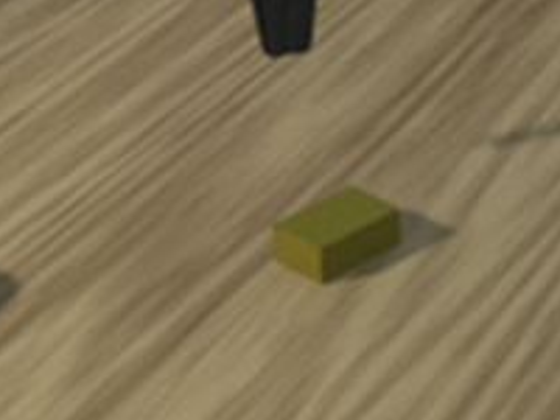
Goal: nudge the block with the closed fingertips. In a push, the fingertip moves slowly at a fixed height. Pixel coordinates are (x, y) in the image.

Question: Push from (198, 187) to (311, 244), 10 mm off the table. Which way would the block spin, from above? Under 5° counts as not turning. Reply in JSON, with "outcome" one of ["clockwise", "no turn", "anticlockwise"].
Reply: {"outcome": "anticlockwise"}
